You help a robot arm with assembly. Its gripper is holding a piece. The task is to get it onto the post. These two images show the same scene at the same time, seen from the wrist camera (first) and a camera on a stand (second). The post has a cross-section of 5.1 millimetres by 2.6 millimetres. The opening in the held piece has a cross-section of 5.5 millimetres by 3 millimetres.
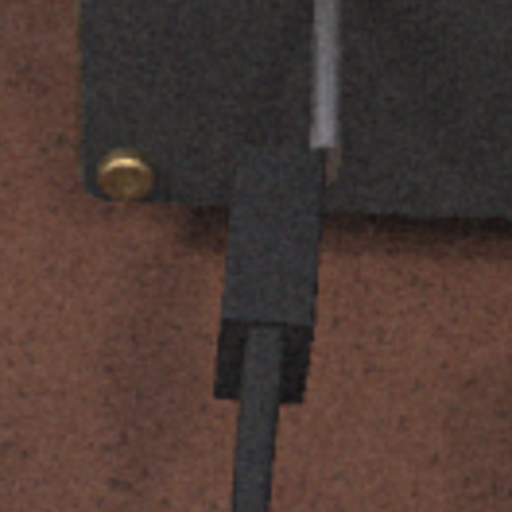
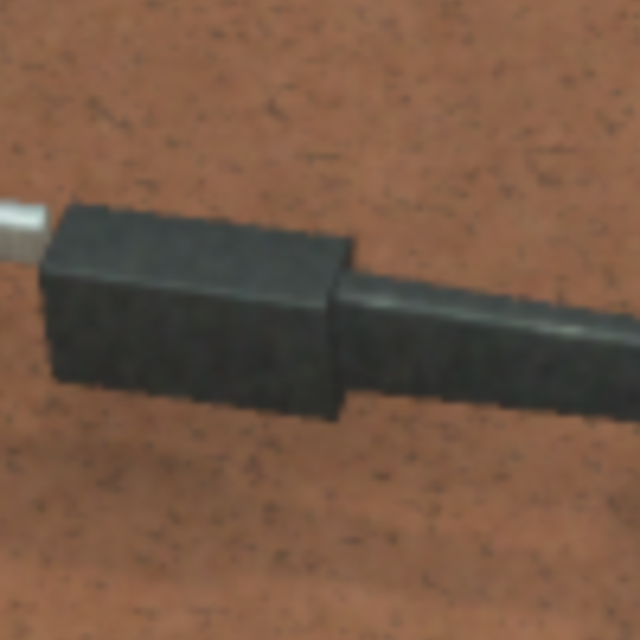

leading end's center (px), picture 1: (277, 188)
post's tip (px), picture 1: (325, 164)
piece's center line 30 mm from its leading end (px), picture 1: (256, 435)
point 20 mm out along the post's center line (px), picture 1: (323, 329)
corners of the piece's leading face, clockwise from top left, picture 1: (237, 141), (328, 147), (315, 234), (229, 227)
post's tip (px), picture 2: (47, 237)
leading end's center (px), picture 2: (59, 291)
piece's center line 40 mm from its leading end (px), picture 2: (596, 364)
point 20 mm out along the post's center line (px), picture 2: (309, 271)
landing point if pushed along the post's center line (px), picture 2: (33, 287)
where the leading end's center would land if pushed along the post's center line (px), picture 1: (277, 173)
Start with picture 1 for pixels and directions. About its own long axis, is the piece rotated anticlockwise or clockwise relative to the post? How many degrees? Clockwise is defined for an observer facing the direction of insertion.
anticlockwise, 0.4 degrees
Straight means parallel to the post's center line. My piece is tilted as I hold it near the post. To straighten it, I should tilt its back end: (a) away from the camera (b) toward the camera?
a
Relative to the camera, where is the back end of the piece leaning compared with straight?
Toward the camera
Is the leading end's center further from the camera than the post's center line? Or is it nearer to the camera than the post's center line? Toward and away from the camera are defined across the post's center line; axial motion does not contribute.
further
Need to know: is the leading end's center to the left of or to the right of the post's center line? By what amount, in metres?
left, 0.0045 m
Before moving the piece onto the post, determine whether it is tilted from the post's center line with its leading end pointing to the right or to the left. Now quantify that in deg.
right, 2.4 degrees
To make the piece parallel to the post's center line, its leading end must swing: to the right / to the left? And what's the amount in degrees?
left, 2.4 degrees
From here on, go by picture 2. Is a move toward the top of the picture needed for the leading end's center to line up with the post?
yes
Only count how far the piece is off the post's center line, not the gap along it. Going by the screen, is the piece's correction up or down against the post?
The correction is up on the screen.
